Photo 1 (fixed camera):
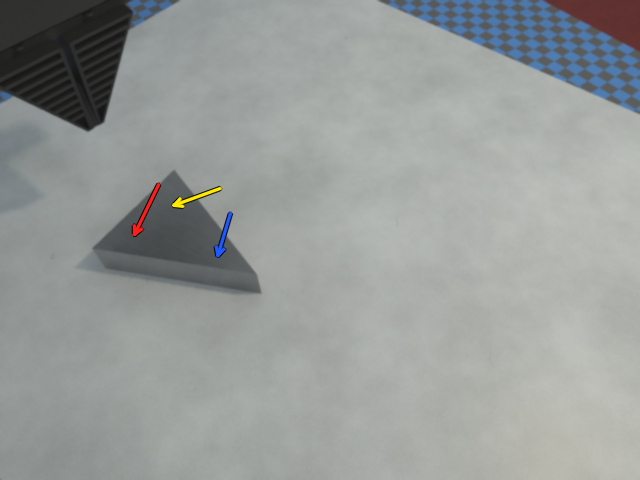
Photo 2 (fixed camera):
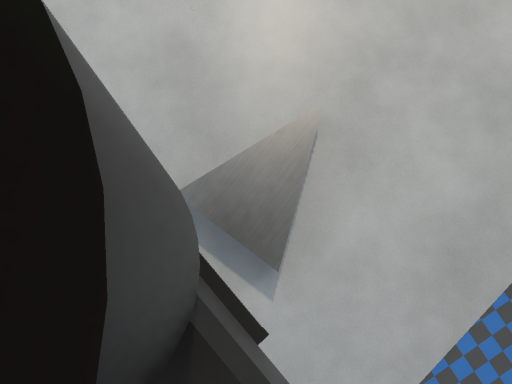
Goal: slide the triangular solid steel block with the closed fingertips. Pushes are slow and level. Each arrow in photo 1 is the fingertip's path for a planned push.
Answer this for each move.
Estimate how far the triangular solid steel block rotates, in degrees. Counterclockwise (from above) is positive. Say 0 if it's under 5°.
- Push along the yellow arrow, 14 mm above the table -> 24
